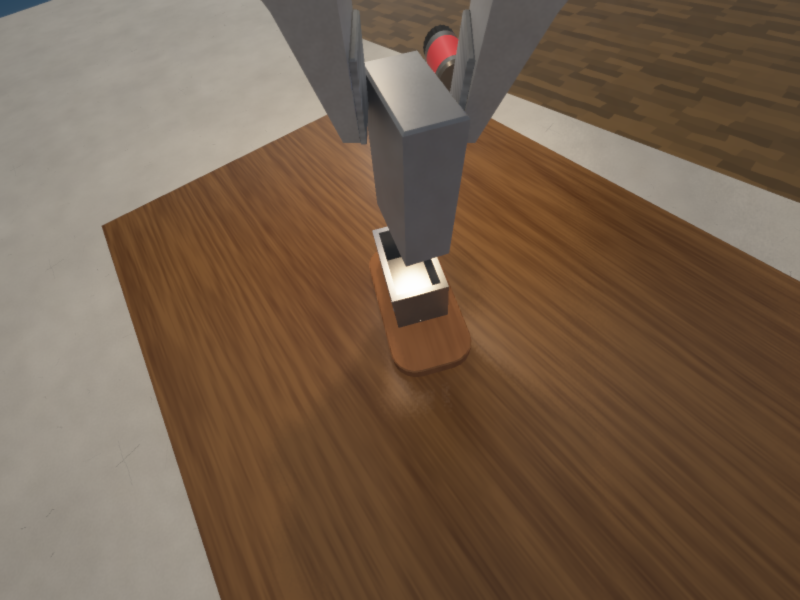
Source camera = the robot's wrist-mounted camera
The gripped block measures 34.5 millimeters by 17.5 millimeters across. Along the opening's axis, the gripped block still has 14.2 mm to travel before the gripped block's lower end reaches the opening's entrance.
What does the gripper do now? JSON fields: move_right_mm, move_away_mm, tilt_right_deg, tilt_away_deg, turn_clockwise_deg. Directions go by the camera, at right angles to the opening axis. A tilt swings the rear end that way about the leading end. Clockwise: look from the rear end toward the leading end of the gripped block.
{"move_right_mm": -2.9, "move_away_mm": -2.4, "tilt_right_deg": -4, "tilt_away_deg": 3, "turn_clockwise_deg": 6}
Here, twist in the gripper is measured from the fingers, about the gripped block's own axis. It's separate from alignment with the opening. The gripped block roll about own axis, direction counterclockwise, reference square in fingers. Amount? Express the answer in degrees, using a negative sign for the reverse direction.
20
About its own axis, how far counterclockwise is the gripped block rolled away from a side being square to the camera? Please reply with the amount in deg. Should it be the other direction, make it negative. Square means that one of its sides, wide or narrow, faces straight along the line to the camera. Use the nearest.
21
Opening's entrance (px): (407, 256)
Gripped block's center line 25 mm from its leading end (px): (411, 178)
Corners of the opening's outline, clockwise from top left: (378, 232), (417, 222), (440, 283), (396, 294)
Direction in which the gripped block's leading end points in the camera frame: [0.03, 0.48, 0.87]
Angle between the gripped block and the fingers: 11°
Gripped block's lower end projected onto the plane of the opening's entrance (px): (413, 251)
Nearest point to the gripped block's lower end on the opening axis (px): (404, 233)
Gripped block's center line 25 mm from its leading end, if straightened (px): (405, 176)
